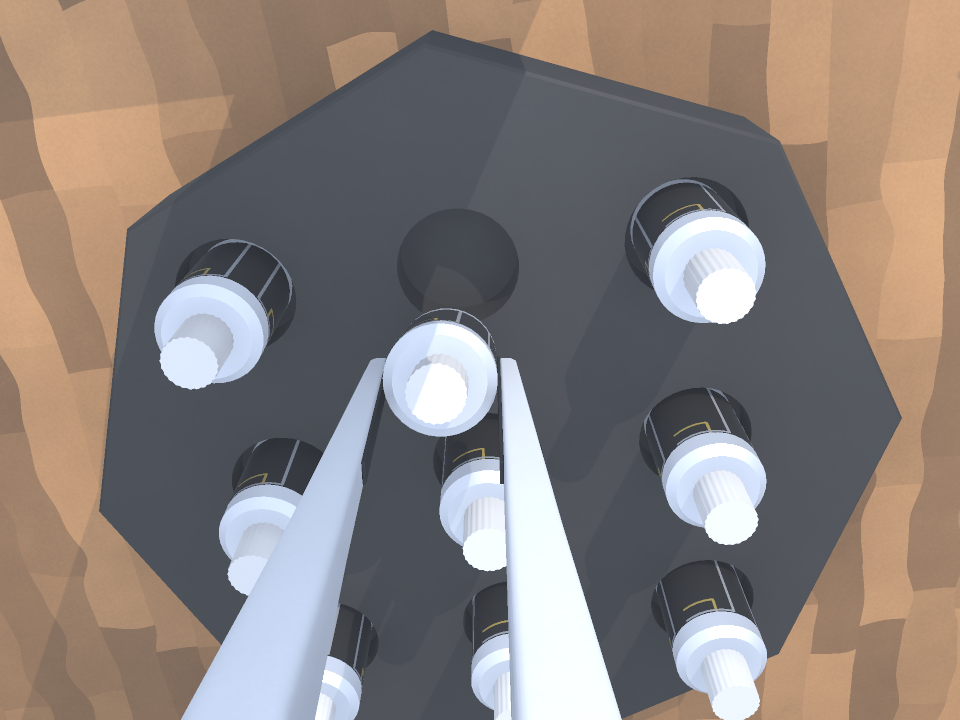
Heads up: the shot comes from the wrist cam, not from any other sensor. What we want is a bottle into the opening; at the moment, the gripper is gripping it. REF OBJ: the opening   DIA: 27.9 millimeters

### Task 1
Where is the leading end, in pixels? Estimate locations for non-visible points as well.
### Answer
(447, 355)
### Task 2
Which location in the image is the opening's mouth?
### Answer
(458, 268)
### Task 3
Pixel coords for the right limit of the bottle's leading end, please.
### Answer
(487, 359)
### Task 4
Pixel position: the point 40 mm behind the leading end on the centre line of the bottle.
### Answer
(438, 387)
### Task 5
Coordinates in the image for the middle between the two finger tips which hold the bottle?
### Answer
(443, 365)
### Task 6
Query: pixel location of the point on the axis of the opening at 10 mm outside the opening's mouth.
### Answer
(456, 283)
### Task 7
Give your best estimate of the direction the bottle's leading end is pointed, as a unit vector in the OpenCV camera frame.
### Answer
[0.00, -0.15, 0.99]
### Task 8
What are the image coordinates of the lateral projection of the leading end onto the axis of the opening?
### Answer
(457, 274)
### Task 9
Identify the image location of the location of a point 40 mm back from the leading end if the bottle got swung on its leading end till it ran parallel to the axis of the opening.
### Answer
(439, 443)
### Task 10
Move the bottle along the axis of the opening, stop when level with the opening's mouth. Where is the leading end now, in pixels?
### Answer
(448, 348)
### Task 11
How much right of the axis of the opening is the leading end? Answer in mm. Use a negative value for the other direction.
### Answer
-1
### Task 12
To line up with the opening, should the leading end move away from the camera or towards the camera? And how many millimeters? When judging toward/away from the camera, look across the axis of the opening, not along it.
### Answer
towards, 20 mm
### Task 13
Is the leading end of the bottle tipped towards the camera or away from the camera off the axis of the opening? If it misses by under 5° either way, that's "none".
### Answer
away
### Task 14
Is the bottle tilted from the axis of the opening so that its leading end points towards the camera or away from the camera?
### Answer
away
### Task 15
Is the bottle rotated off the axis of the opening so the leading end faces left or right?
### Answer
right
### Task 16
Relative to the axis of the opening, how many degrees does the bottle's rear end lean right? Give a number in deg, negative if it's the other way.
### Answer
-1.7
